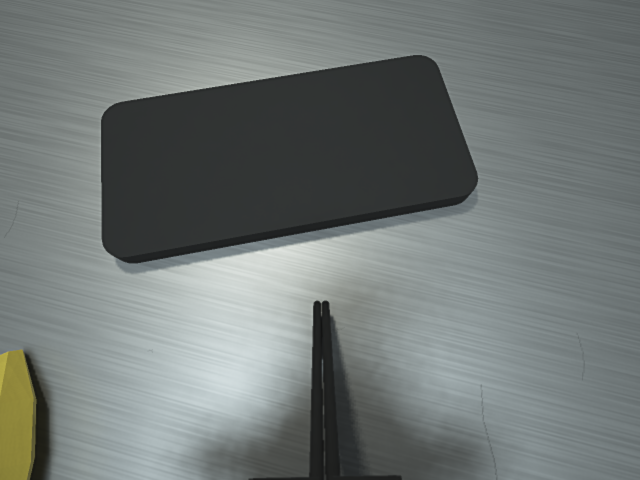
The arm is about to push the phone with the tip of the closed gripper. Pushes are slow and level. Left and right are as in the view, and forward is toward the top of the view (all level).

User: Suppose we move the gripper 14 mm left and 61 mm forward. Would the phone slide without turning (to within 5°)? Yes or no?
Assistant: Yes

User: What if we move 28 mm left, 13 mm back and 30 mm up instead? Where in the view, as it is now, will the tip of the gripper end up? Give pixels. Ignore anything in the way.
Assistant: (232, 348)
